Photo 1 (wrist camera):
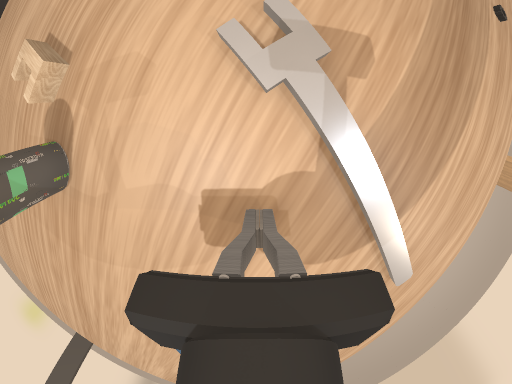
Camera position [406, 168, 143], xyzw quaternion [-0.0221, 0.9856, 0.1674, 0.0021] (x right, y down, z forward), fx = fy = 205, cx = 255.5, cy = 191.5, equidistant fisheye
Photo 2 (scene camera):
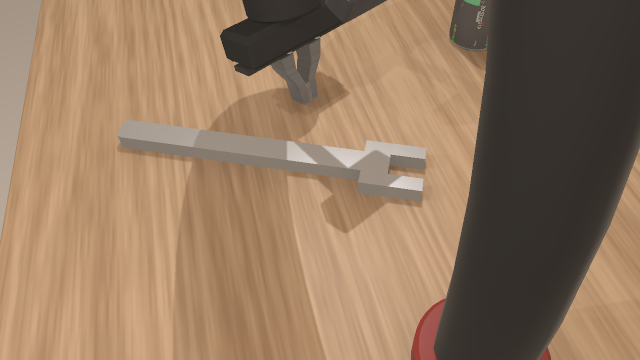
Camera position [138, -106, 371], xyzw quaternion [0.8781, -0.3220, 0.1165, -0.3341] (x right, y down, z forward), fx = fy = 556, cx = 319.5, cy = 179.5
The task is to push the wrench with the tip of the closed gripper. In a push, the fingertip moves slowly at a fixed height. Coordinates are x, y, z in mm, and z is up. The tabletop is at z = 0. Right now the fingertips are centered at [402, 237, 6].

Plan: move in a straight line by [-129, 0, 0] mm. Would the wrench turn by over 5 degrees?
Yes.

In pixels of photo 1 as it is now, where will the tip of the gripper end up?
[401, 220]

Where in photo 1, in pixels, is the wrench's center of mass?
[355, 161]
